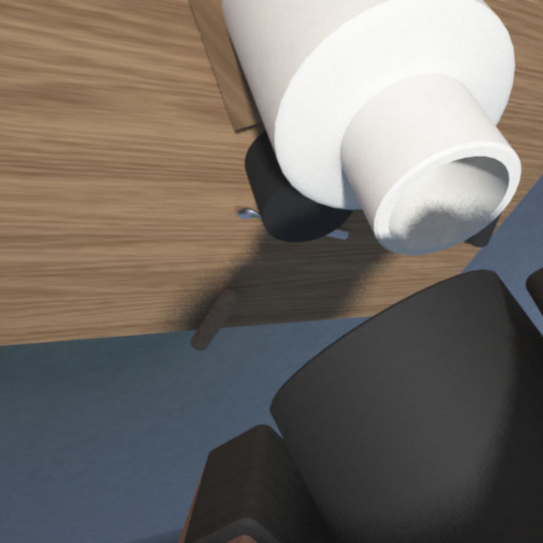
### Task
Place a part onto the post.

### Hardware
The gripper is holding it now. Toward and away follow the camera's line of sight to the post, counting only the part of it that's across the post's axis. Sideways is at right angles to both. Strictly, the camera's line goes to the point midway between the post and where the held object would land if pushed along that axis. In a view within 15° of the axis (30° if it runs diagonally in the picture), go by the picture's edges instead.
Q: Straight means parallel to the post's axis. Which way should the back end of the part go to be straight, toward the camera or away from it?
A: Toward the camera, by 13°.

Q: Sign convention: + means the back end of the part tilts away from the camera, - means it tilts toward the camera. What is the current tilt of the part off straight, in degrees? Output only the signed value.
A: +13

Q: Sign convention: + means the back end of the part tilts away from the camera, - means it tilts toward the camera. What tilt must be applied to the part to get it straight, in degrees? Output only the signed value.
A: -13

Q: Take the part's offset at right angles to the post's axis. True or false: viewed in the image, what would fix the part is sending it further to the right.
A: True

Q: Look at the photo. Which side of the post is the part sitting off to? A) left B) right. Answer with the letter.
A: A

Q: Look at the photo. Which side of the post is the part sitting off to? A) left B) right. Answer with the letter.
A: A

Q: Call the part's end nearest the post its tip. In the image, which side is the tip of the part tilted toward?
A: Left

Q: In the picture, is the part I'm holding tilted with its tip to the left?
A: Yes

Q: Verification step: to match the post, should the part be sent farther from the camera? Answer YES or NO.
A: YES
